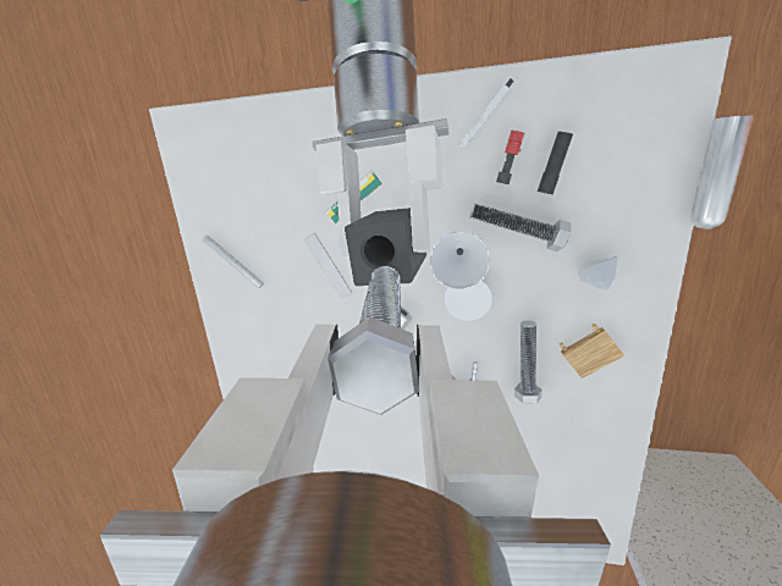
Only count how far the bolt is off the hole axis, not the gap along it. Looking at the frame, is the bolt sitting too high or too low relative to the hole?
Too low
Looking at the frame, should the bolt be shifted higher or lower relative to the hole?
Higher
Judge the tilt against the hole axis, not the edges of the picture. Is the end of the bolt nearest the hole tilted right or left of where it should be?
left
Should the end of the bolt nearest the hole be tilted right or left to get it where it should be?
right
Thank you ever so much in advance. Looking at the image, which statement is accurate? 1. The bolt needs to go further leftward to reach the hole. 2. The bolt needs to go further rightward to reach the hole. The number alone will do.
1
